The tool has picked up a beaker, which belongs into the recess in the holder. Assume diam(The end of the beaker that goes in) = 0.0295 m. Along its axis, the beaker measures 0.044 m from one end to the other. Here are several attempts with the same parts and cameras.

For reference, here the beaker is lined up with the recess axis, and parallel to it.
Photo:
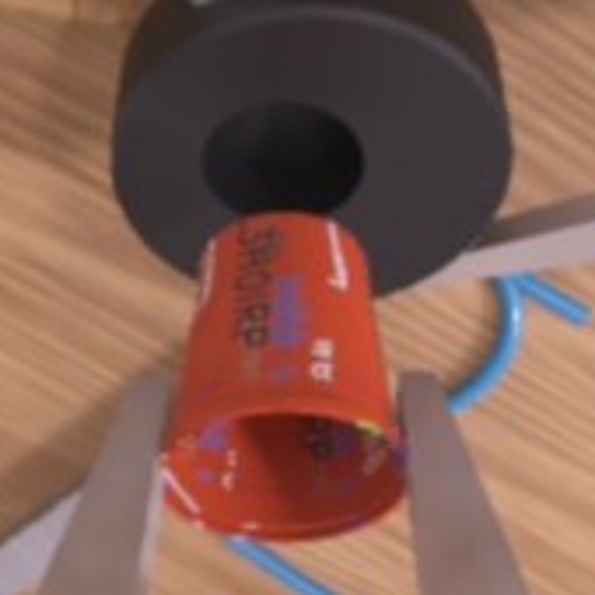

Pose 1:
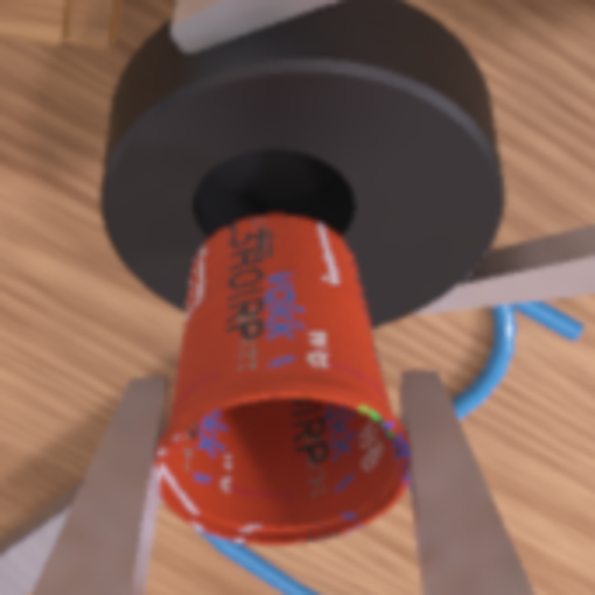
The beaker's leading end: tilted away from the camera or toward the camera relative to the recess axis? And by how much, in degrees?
away, 6 deg
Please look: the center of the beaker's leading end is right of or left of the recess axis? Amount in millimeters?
0 mm
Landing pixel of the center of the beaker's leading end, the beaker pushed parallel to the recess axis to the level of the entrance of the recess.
(274, 195)

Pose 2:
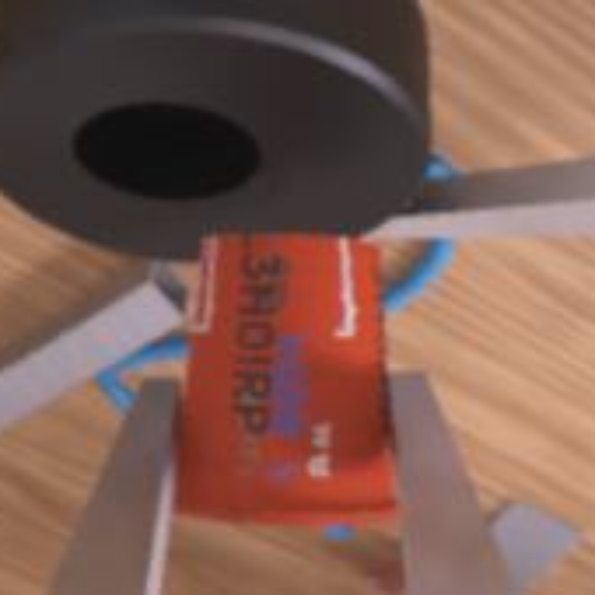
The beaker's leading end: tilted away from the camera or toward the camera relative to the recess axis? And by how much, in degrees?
toward, 21 deg
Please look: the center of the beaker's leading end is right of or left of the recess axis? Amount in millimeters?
right, 21 mm
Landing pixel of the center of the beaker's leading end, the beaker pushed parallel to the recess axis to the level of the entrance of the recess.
(293, 164)

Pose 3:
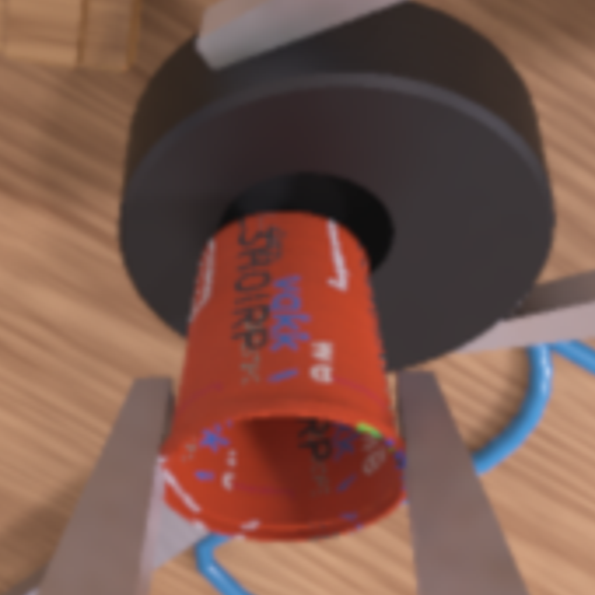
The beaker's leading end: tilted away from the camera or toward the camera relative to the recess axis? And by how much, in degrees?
toward, 1 deg
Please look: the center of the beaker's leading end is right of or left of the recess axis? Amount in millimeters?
left, 4 mm
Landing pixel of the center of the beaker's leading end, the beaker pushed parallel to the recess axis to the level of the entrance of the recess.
(283, 252)

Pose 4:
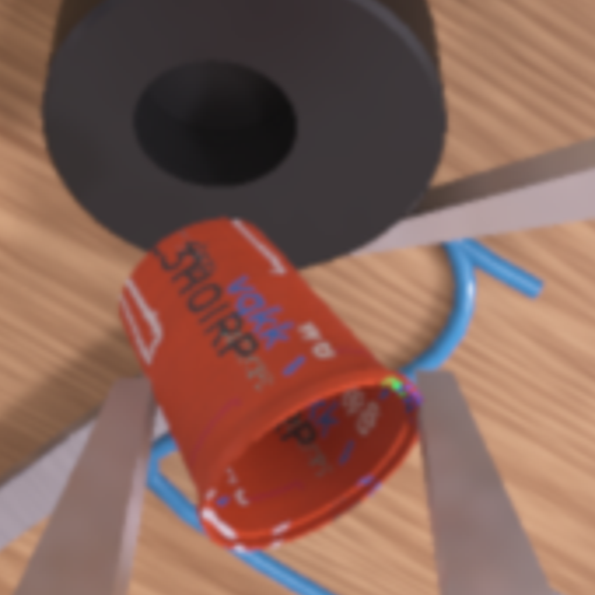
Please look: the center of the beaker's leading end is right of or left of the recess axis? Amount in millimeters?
left, 2 mm
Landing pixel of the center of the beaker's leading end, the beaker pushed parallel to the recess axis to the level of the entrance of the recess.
(203, 147)

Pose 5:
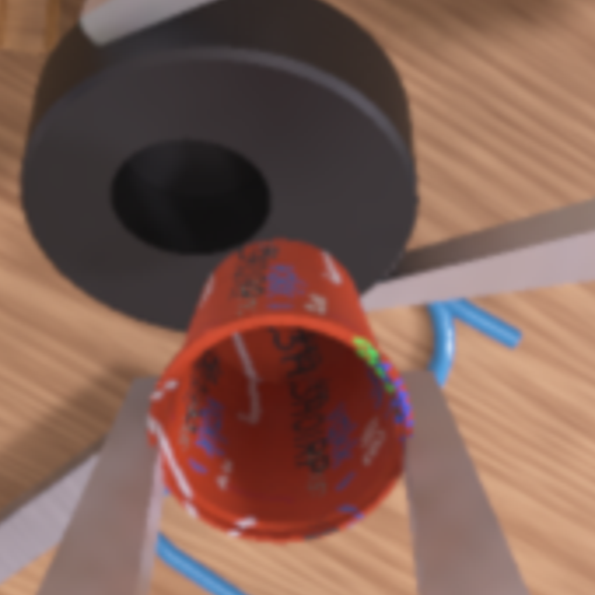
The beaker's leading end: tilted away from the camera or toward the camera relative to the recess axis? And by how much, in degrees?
away, 25 deg
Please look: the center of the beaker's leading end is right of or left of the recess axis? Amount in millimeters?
right, 18 mm
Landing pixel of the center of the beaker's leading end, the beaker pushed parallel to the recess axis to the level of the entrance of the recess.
(280, 217)

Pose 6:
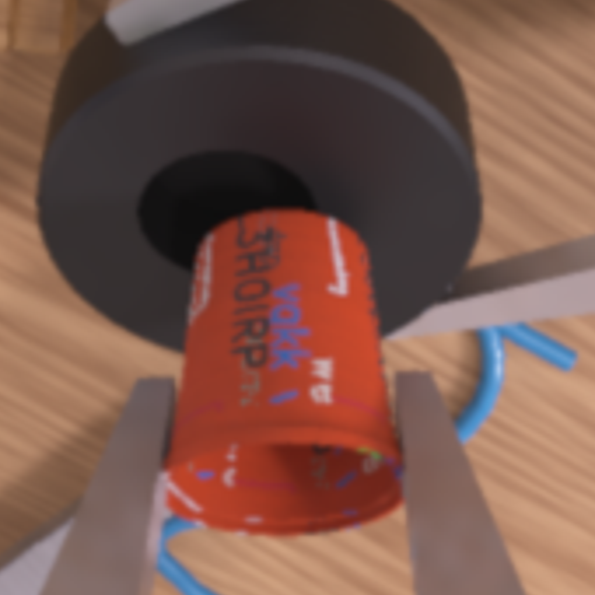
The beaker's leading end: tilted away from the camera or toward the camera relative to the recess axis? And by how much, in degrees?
toward, 9 deg
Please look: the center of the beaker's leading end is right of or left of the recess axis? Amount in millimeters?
right, 10 mm
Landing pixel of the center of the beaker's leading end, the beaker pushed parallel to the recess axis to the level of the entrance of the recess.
(282, 240)

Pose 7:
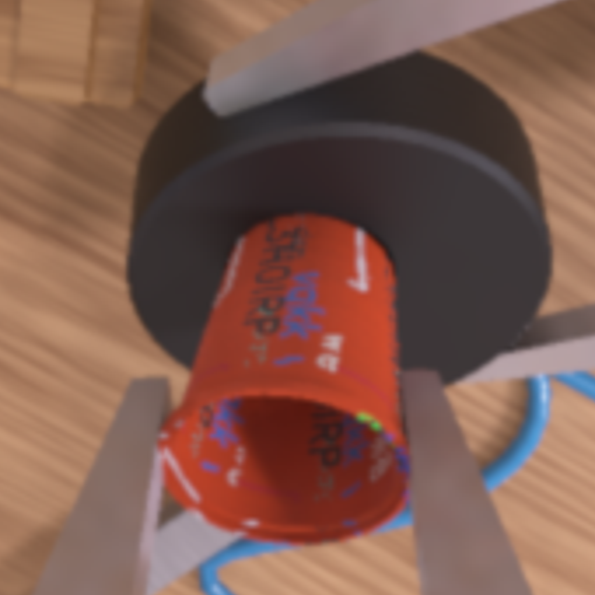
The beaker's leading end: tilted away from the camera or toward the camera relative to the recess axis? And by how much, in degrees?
away, 4 deg
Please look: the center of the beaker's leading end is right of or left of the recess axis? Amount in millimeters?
0 mm
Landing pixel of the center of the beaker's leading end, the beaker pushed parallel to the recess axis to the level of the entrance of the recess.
(310, 269)
